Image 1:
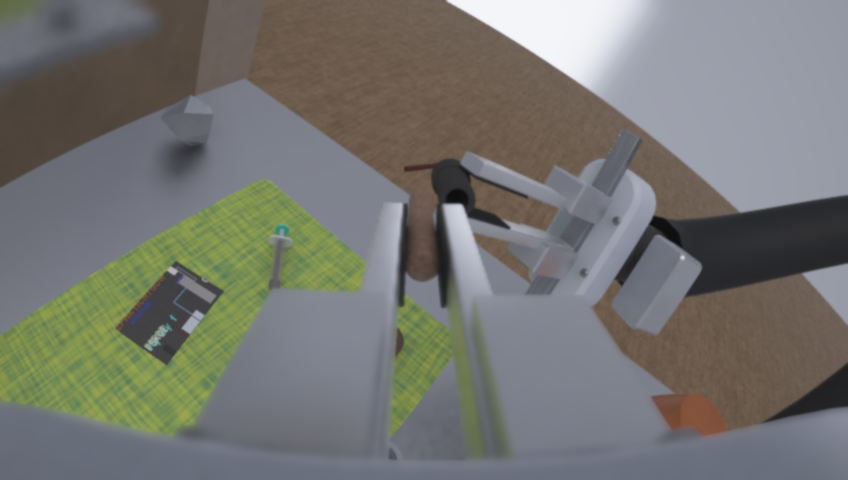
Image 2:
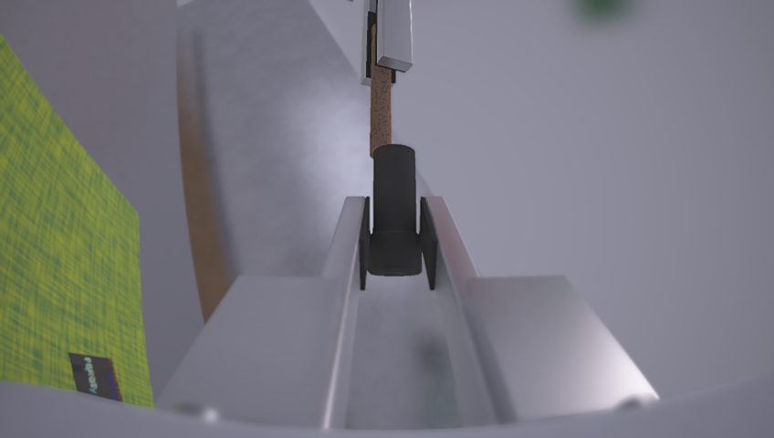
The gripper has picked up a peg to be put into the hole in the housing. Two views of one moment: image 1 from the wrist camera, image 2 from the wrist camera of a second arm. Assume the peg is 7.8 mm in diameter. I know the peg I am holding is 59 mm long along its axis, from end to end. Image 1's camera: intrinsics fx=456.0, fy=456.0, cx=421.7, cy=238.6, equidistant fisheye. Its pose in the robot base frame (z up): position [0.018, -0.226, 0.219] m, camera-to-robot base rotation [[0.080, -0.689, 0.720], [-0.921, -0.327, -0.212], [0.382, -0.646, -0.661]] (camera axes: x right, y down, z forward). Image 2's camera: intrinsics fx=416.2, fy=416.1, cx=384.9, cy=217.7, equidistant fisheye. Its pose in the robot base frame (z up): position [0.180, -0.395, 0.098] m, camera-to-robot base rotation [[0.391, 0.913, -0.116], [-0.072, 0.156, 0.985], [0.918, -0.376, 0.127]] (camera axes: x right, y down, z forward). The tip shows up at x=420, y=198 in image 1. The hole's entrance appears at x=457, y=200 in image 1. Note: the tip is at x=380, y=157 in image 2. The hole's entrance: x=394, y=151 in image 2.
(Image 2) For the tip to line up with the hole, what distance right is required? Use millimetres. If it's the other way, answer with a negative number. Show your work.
Tip at x=380, y=157, hole at x=394, y=151
Gap along the axis ≈ 2.8 mm
Pushed straight in, it lands at x=380, y=165
Its miss has a component of 14.0 px left
Scale that way ≈ 2.96 px/mm
Offset = 14.0 / 2.96 = 4.7 mm
So: 4.7

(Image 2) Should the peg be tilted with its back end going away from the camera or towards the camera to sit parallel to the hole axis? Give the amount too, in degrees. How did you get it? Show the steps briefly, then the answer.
Tip at x=380, y=157
30 mm back along its center line: x=381, y=85
If it were straight, that would be at x=380, y=85
The difference has a component of 0.0 px away from the camera
At about 1.35 px/mm, that's 0.0 / 1.35 = 0.0 mm
Its back end leans asin(0.0 / 30) = 0° that way
So: 0°

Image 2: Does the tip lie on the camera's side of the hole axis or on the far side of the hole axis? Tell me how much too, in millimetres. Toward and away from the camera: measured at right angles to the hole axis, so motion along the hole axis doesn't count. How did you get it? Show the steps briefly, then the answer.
Image 2: tip at x=380, y=157, hole at x=394, y=151
Image 1: tip at x=420, y=198, hole at x=457, y=200
Let g be the gap along the axis, d the offset away from image 2's camera, and s the offset to the right in image 2
s ≈ -4.7 mm
In image 2 it looks -2.1 mm out along the axis: 0.93 g - 0.38 d - 0.01 s = -2.1
In image 1 it looks -12.2 mm across the axis (right is positive): -0.71 d + 0.71 s = -12.2
Solving: g = 2.8 mm, d = 12.5 mm
So: 12.5 mm to the far side
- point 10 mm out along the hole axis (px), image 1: x=459, y=208
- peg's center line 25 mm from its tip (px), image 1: x=421, y=220
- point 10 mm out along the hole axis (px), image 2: x=394, y=123
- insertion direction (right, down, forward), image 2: [0.00, 0.97, -0.23]
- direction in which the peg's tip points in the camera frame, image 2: [0.00, 0.97, -0.23]
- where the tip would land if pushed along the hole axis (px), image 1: x=420, y=196
